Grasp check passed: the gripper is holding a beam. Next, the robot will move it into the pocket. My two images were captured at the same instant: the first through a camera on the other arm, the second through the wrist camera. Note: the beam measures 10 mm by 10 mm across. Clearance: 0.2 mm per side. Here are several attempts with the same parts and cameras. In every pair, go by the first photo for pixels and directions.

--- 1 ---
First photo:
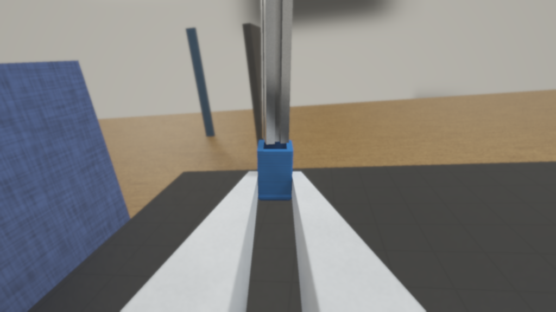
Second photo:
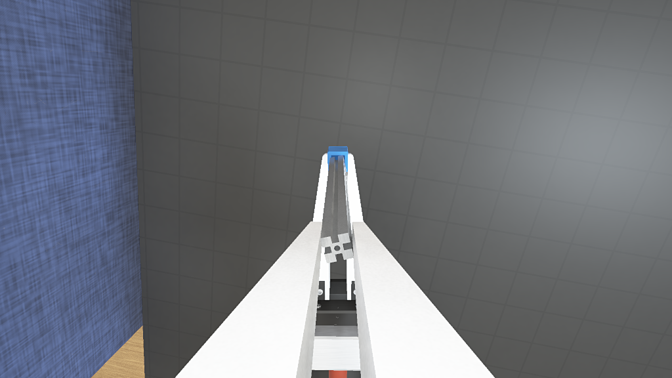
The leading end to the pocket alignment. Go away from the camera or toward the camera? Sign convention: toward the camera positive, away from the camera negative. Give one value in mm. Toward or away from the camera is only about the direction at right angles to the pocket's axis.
-0.1

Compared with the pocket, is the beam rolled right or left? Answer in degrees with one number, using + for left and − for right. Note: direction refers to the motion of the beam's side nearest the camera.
-13

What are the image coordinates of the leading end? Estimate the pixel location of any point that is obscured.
(275, 140)

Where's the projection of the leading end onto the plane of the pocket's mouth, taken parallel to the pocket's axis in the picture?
(275, 145)

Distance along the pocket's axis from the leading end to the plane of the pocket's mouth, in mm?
2.5 mm

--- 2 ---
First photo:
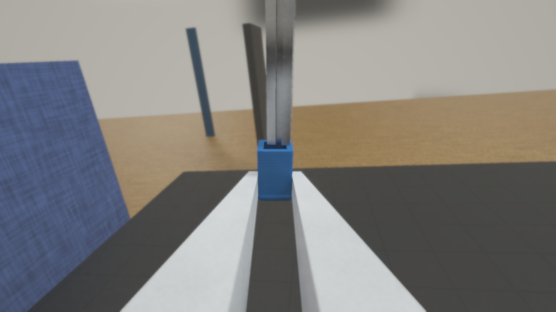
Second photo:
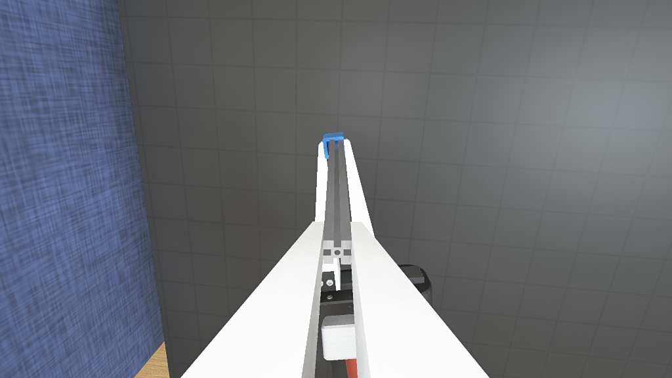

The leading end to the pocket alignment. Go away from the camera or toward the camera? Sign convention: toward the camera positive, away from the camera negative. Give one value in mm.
1.3

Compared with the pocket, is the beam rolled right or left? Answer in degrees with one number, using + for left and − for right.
7

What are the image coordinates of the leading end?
(279, 140)

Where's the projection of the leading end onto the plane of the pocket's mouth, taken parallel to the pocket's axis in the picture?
(279, 144)

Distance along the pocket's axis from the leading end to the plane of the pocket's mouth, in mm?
2.0 mm

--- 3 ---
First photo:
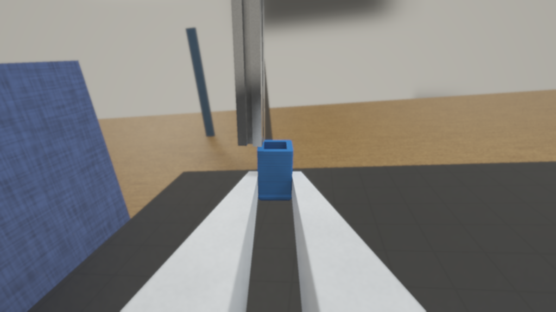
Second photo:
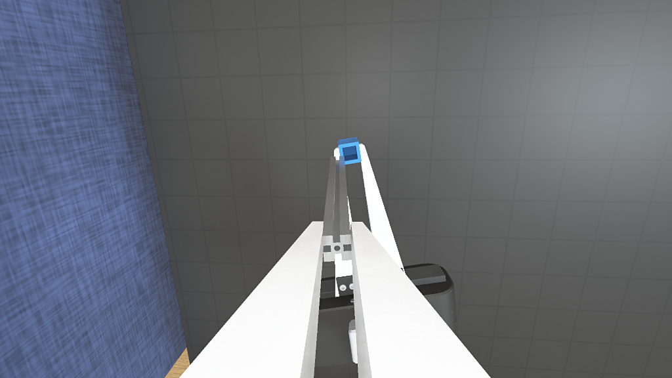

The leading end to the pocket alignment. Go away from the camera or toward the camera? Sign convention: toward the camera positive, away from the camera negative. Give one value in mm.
-4.4

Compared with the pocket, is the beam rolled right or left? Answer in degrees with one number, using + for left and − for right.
6

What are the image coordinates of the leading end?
(251, 142)

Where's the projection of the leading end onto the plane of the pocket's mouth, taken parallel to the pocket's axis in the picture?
(252, 148)

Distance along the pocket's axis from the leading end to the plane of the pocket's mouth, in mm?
2.9 mm

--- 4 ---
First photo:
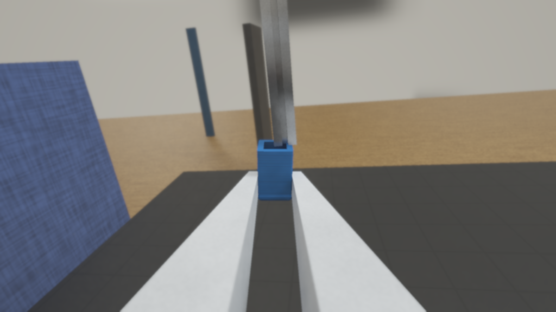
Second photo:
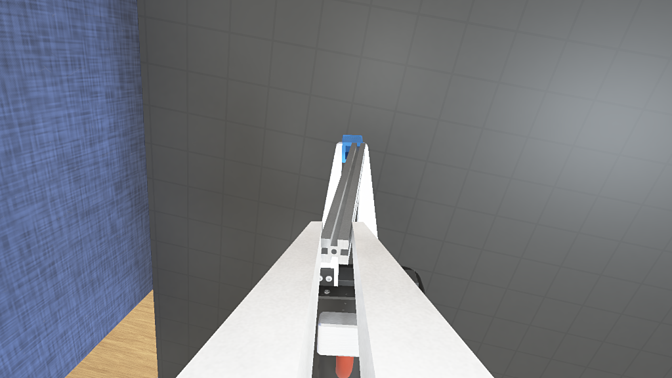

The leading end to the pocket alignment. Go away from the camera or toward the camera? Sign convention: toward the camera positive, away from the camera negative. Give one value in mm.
3.0

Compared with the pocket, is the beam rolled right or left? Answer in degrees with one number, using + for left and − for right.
-1

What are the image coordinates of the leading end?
(284, 141)

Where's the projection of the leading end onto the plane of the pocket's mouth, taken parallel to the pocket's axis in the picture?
(284, 143)

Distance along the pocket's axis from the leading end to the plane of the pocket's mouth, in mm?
0.7 mm
